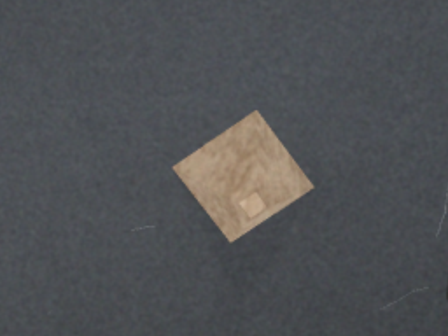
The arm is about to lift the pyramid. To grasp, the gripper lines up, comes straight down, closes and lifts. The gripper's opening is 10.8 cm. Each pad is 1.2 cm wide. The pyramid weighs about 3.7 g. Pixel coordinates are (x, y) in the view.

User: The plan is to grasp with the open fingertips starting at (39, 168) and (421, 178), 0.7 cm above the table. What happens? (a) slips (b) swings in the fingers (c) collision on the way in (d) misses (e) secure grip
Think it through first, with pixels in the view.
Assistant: Way in: clear.
The fingers overlap it by 1.0 cm from their tips.
They meet a corner or a slope.
That's too steep for friction to hold.
Answer: a
